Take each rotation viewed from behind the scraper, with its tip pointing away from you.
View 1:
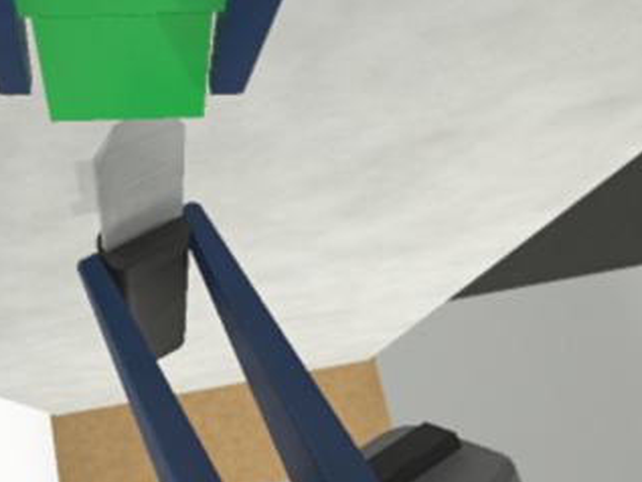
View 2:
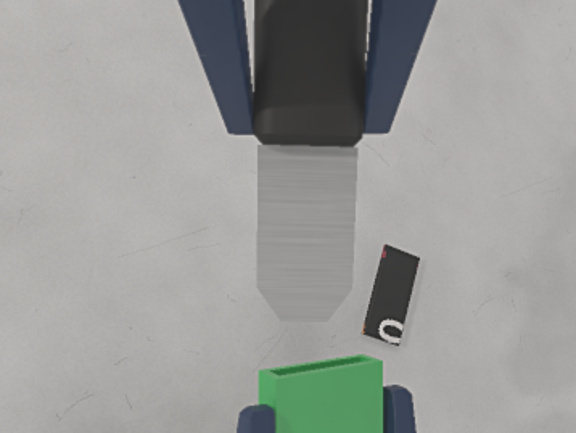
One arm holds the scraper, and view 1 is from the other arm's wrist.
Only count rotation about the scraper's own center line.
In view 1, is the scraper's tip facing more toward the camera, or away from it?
toward
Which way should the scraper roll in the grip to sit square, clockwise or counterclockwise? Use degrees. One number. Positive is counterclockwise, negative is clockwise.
-1
